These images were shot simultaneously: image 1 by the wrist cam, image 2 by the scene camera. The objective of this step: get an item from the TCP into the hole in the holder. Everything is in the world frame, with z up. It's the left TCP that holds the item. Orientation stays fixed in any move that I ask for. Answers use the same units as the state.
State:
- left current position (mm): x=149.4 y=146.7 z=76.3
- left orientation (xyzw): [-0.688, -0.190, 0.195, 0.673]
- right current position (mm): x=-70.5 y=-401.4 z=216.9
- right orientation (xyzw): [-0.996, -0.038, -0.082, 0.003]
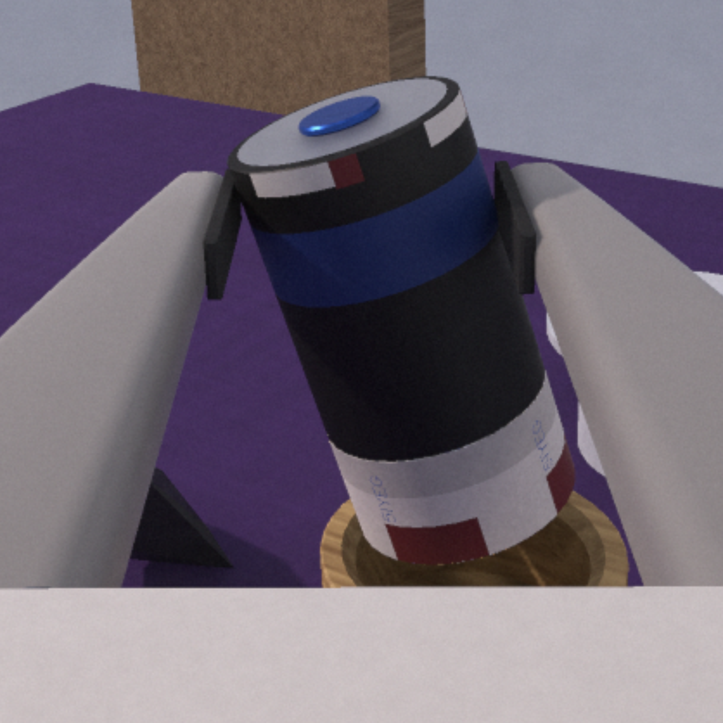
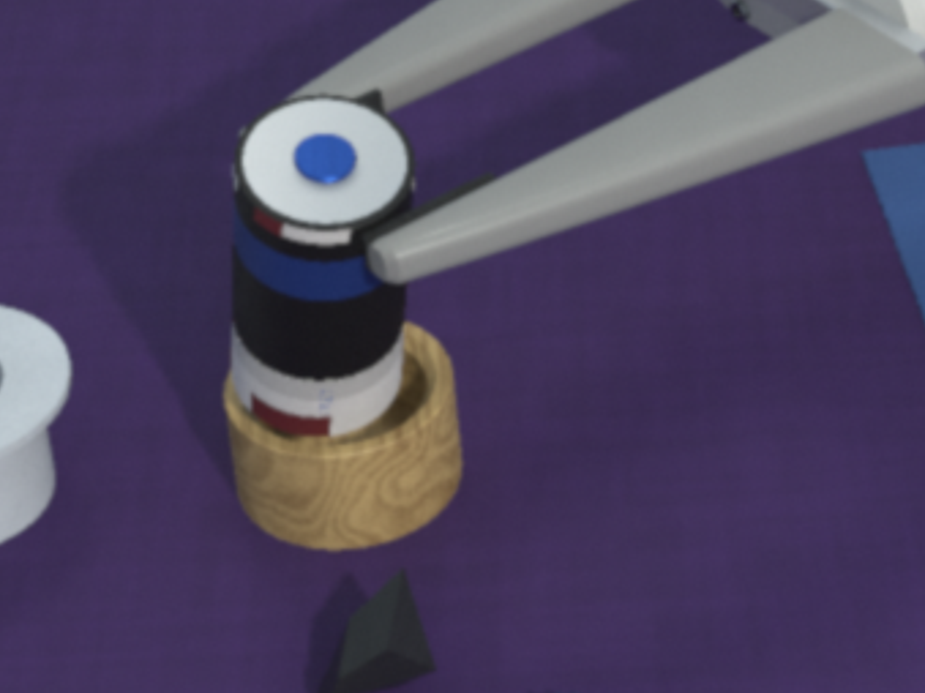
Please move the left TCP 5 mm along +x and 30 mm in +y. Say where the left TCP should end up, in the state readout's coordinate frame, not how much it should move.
x=154.4 y=176.7 z=76.3
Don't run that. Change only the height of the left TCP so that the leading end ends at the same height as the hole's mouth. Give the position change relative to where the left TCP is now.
x=0.0 y=0.0 z=-5.7
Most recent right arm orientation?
[-0.996, -0.038, -0.082, 0.003]
